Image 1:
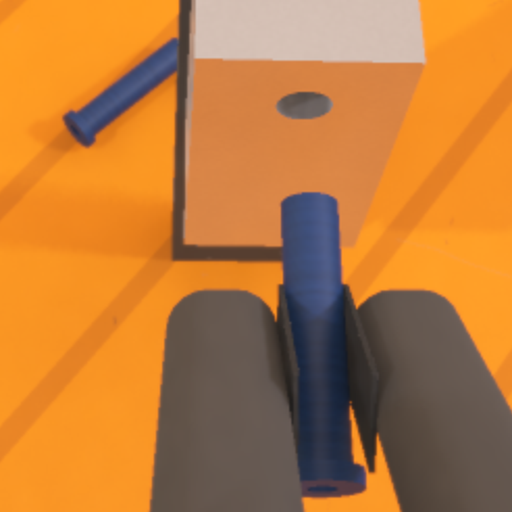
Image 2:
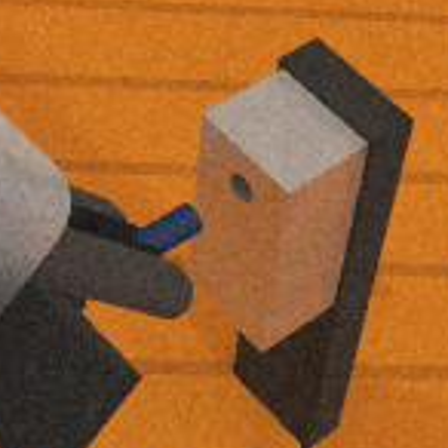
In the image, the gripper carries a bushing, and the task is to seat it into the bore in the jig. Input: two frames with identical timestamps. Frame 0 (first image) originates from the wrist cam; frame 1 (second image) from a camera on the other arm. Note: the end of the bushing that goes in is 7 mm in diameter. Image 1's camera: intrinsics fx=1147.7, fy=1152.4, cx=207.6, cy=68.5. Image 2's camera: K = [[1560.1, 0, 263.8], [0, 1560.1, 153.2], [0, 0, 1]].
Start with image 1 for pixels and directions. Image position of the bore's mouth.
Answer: (304, 105)
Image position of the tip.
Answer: (309, 204)
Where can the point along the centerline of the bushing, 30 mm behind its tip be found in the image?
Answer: (321, 460)
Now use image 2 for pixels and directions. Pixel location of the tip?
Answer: (192, 217)
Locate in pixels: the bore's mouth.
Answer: (241, 187)
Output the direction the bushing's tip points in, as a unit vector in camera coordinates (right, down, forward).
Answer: [0.75, -0.44, 0.49]
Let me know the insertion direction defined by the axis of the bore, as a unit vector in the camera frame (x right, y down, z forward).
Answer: [0.75, -0.44, 0.49]
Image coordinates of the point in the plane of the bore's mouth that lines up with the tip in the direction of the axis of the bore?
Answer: (241, 187)
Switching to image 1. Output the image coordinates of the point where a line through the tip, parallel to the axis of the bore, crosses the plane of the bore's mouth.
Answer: (304, 105)
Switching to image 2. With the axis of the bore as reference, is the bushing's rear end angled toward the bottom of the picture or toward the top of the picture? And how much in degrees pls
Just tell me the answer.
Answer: 0 degrees
